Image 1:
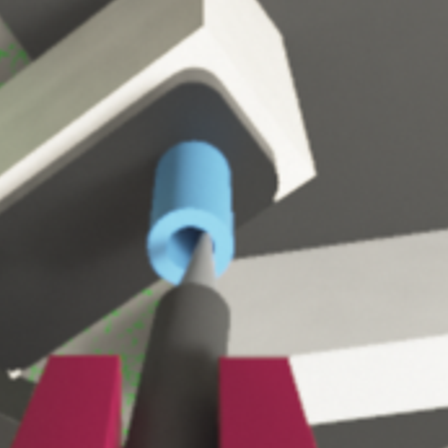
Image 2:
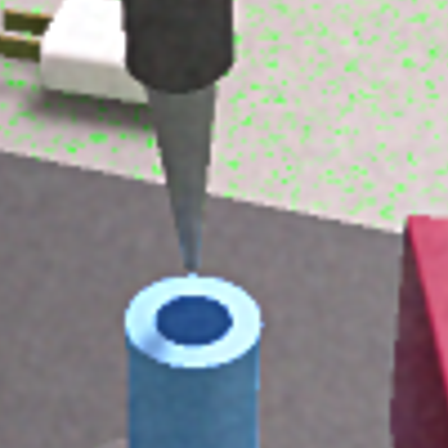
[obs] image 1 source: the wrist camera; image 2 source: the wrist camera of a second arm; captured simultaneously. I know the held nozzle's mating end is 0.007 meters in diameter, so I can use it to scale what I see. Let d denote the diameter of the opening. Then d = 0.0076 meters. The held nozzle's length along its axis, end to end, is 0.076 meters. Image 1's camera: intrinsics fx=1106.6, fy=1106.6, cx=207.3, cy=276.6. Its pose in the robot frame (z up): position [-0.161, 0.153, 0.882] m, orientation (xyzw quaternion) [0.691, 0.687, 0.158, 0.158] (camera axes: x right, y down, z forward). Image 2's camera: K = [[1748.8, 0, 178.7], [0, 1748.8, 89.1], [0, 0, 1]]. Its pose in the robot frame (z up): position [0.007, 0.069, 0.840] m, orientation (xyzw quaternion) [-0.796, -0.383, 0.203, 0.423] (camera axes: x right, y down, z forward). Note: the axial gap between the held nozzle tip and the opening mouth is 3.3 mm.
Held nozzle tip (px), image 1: (206, 236)
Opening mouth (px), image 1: (190, 248)
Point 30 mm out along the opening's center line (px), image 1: (187, 343)
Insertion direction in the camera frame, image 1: [0.00, -0.44, 0.90]
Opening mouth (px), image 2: (193, 320)
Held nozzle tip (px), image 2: (191, 265)
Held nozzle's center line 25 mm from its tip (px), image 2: (179, 58)
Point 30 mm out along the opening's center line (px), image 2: (195, 59)
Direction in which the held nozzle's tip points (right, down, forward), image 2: [0.05, 0.80, 0.60]
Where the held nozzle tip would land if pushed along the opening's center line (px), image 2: (191, 292)
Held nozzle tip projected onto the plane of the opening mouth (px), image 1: (206, 227)
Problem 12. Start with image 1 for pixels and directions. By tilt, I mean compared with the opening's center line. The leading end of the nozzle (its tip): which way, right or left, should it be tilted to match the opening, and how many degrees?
Left, 4°
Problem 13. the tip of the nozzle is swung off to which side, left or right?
right
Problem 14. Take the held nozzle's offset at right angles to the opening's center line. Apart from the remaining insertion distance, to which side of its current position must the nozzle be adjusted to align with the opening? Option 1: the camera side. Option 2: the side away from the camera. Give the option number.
2
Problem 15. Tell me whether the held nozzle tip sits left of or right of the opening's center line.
Right
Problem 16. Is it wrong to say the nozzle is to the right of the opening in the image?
No
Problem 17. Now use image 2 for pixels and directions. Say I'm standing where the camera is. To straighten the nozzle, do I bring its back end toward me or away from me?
Away
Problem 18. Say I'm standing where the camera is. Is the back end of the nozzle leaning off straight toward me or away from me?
Toward
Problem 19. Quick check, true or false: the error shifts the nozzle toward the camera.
False
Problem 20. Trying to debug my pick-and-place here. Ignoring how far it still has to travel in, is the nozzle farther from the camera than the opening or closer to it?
Farther
